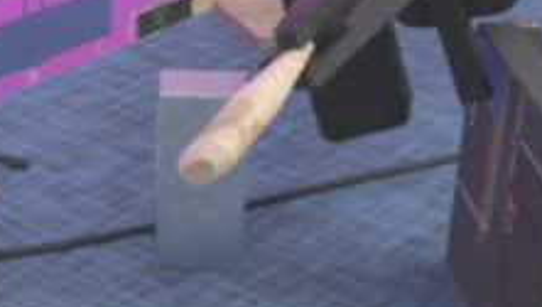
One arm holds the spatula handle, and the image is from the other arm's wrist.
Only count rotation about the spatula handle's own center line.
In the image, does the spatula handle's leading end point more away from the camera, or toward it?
toward
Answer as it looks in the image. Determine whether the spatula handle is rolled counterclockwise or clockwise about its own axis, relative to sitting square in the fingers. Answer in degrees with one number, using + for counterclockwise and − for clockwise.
15
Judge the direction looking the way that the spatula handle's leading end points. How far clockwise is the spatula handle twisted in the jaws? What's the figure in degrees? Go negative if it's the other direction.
15
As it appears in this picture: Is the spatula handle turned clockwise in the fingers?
no
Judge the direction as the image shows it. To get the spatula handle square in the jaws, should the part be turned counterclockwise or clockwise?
clockwise
